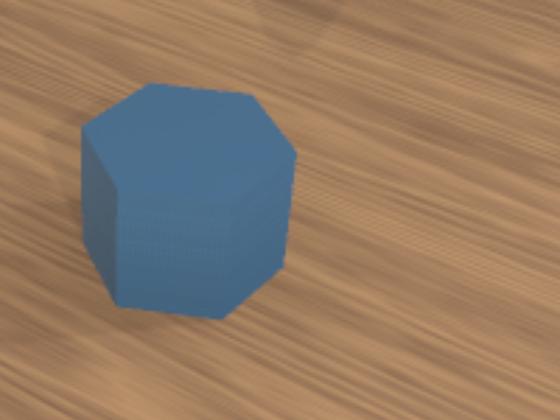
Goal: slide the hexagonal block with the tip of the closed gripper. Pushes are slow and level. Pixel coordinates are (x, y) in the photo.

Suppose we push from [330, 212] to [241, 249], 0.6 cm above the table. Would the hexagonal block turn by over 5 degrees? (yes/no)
yes

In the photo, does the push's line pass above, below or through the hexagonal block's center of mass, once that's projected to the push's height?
Below it

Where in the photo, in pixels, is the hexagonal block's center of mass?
[185, 198]

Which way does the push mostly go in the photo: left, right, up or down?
left
